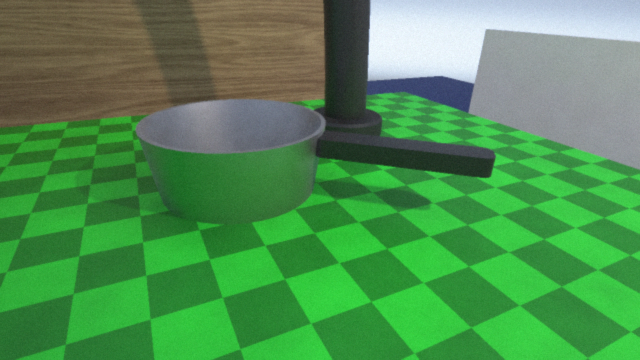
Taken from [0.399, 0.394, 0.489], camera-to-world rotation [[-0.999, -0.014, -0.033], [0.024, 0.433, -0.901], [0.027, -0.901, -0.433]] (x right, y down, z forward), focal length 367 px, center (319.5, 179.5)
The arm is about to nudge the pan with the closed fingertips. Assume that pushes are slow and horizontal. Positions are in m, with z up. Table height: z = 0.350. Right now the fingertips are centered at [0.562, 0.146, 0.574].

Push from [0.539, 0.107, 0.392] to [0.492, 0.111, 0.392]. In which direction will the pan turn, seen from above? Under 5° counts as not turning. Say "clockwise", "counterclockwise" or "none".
none
